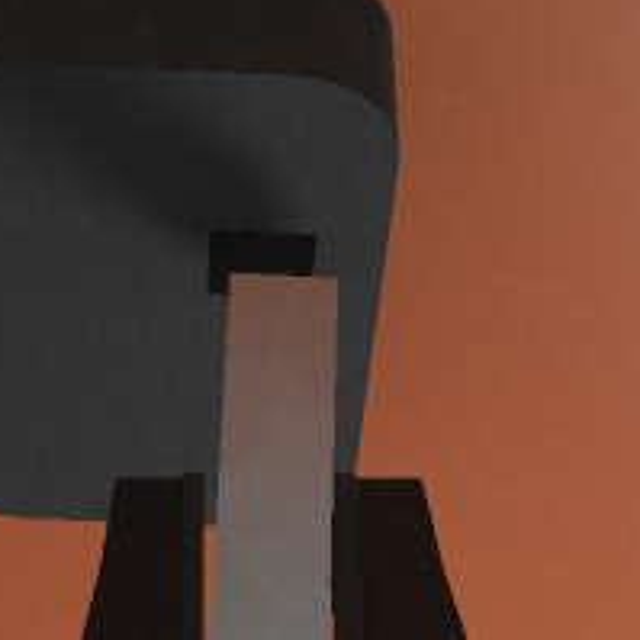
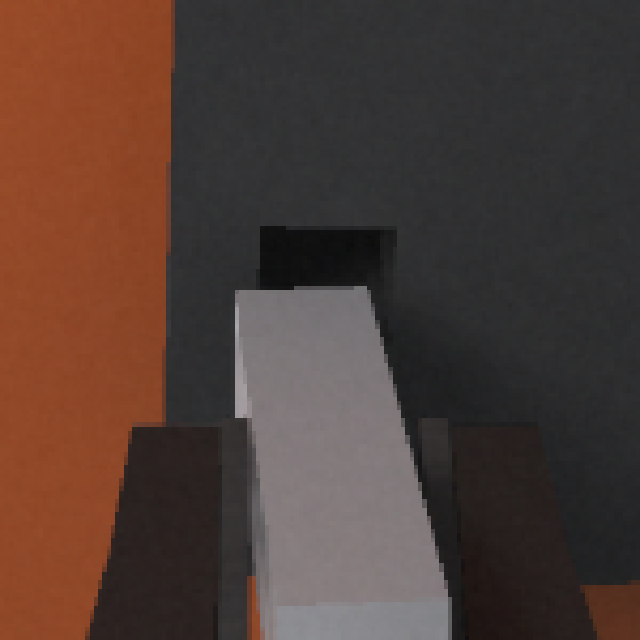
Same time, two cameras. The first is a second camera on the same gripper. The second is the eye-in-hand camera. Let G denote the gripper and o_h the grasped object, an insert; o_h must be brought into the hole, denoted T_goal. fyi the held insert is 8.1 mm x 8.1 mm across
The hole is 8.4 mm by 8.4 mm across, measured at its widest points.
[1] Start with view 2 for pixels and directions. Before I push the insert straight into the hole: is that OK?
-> Not yet. Tilt the insert's rear end 3° left and 14° away from the camera, pivoting on its tip. Shift the insert 1.8 mm right and 1.7 mm towards the camera. Then push it straight in.
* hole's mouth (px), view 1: [261, 264]
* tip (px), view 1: [283, 296]
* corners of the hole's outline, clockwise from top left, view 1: [210, 230], [317, 234], [310, 298], [206, 294]
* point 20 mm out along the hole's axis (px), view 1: [259, 496]
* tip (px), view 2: [301, 353]
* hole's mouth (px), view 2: [326, 285]
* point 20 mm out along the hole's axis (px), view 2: [344, 505]
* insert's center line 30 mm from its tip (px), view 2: [348, 600]
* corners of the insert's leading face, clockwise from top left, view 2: [233, 291], [367, 286], [368, 415], [235, 420]
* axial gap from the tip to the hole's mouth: 4.2 mm
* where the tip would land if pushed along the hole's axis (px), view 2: [298, 311]
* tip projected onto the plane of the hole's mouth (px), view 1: [283, 251]
